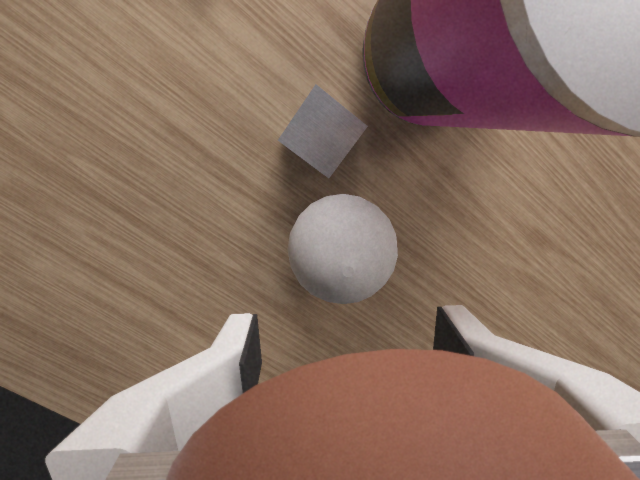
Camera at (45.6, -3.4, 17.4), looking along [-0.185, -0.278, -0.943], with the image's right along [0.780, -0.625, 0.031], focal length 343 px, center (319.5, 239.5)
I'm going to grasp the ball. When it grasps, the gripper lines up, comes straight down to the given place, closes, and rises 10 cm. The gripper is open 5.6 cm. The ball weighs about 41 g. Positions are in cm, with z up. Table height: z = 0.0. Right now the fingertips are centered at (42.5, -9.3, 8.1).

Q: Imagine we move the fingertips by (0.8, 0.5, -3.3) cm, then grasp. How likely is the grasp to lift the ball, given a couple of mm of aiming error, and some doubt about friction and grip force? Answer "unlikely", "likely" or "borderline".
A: unlikely

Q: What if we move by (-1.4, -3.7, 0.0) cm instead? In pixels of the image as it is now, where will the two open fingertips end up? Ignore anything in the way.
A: (300, 427) and (456, 419)

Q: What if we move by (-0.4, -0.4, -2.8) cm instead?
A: (269, 308) and (408, 302)

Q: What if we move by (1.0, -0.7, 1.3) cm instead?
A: (297, 363) and (493, 355)

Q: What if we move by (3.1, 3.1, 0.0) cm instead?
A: (266, 204) and (466, 197)

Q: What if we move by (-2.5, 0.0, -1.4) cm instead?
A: (215, 351) and (365, 345)

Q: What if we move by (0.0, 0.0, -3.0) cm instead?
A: (270, 292) and (409, 287)

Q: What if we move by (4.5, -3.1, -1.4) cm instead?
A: (418, 301) and (572, 295)
